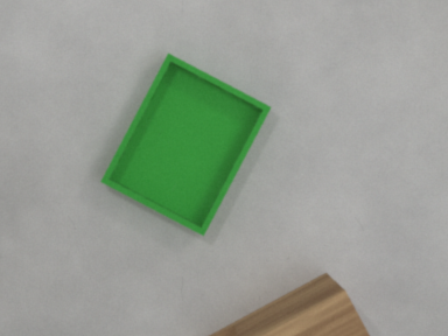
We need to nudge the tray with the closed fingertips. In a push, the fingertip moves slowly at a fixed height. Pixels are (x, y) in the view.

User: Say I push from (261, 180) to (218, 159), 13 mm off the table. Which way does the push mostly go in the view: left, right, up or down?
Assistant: left

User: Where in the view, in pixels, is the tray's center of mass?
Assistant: (185, 144)

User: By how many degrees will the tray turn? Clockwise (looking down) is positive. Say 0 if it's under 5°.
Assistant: 0
